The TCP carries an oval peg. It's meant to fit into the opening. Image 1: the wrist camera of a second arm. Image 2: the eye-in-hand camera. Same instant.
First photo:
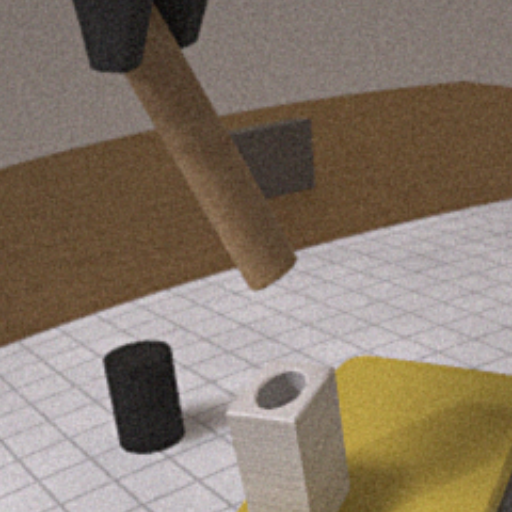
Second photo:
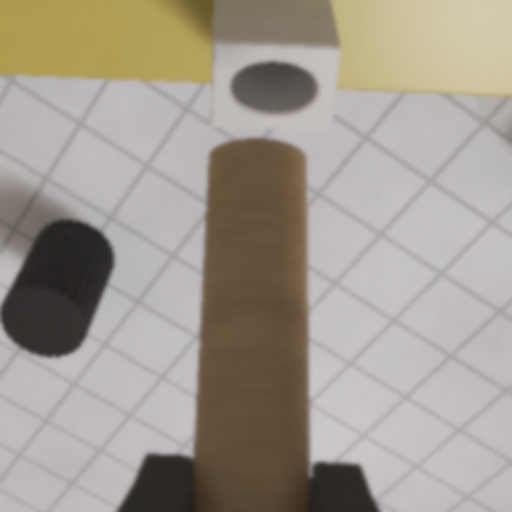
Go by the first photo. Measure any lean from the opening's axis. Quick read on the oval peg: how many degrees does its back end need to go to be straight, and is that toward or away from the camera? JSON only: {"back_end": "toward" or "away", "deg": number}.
{"back_end": "toward", "deg": 12}
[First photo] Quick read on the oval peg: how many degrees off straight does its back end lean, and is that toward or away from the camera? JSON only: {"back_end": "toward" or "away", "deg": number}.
{"back_end": "away", "deg": 12}
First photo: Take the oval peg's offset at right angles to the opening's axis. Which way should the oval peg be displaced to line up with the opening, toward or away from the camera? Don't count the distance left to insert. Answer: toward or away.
toward
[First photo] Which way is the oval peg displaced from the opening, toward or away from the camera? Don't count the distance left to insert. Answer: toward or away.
away
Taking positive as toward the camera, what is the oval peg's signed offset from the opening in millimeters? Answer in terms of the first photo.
-2.1 mm
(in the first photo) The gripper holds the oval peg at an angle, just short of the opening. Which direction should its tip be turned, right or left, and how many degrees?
Left, 19 degrees
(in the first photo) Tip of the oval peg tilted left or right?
Right
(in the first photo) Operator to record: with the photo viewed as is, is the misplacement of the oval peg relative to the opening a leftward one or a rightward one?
Rightward
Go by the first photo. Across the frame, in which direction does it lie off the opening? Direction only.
right
